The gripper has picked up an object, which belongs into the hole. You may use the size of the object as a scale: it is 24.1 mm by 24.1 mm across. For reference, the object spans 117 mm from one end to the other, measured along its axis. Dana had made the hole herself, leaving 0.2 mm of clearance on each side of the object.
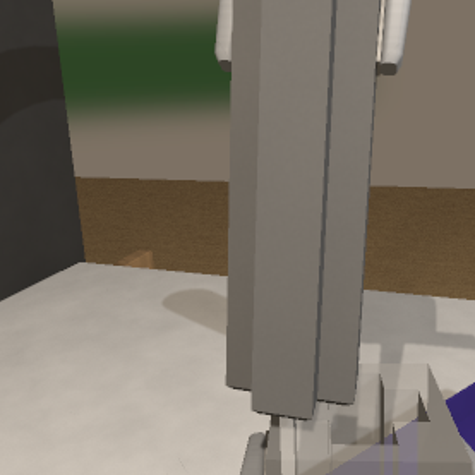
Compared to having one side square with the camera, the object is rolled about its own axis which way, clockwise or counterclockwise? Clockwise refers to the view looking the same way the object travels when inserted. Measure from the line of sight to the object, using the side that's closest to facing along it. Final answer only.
clockwise

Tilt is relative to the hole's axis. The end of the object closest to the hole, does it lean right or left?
It leans left.

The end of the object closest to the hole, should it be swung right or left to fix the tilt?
It should be swung right.

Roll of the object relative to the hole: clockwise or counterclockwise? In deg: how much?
8.5 deg clockwise

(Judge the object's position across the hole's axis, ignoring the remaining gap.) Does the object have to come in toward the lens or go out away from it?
in

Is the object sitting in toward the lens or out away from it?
out

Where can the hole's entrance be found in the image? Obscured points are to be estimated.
(358, 404)

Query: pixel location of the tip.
(293, 386)

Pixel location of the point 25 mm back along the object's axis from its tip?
(298, 262)

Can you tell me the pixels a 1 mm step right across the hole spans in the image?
5.3

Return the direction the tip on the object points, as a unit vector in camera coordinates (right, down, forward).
[-0.03, 0.98, 0.17]

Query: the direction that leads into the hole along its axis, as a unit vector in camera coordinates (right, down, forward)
[0.04, 0.98, 0.17]

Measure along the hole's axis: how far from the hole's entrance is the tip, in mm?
3 mm

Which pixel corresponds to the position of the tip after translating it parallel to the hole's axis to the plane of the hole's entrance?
(293, 400)

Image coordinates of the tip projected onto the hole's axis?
(358, 390)
